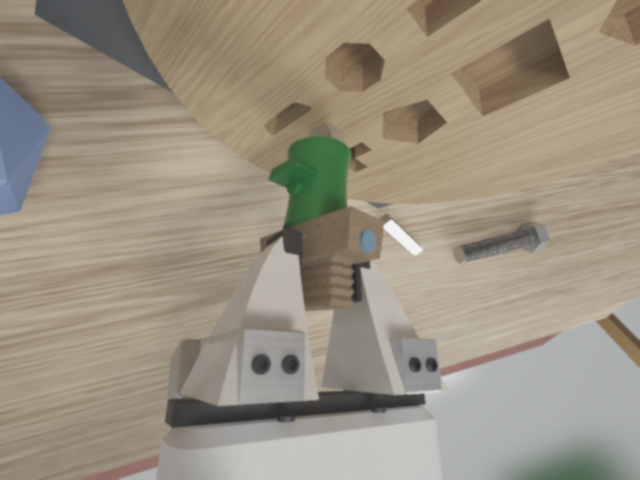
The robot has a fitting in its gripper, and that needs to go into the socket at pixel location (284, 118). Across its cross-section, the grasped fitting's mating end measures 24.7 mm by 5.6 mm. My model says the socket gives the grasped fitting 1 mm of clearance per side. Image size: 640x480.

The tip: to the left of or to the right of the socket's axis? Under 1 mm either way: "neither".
right

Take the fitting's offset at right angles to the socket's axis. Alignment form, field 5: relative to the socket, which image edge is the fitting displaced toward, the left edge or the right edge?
Right edge

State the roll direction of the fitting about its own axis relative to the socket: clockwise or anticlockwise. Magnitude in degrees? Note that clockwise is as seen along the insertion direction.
0°

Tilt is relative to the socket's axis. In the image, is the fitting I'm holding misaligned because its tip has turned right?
No

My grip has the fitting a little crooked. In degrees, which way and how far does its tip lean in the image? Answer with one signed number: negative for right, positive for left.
2°

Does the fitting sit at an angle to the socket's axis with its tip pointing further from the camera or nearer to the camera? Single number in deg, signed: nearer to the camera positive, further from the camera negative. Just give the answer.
+1
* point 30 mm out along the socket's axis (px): [277, 181]
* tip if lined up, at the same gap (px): [284, 120]
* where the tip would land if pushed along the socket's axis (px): [320, 126]
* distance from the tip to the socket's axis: 15.5 mm
